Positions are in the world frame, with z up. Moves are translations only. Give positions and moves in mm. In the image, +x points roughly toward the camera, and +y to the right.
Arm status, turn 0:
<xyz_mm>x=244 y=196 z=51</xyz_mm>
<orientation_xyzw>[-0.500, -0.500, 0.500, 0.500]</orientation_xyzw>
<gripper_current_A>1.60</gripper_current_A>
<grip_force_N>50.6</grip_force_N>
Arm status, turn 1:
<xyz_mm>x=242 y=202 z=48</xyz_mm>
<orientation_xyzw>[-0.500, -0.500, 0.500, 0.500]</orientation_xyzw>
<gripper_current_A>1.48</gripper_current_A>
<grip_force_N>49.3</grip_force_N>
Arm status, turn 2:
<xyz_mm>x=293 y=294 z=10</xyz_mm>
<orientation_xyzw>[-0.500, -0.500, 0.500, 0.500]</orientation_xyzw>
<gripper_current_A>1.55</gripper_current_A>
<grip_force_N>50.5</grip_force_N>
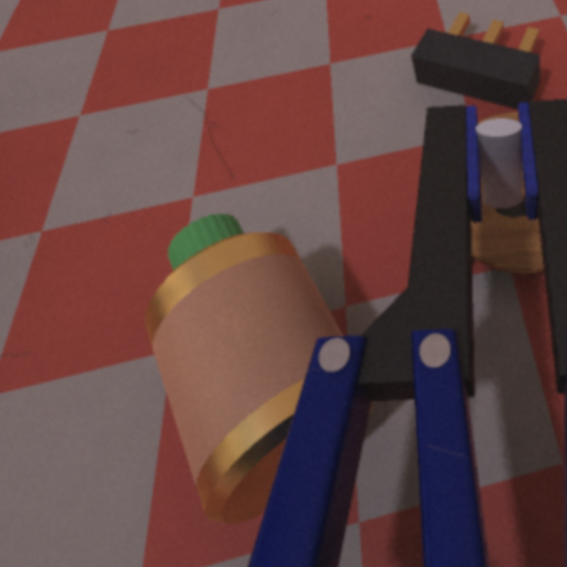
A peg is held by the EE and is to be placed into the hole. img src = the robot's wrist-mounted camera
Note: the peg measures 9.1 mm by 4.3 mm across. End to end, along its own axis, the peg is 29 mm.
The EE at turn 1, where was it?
x=242 y=202 z=48

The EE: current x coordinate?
293

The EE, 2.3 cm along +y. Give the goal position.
x=293 y=317 z=10

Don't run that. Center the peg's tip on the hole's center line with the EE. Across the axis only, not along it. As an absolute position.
x=289 y=297 z=10
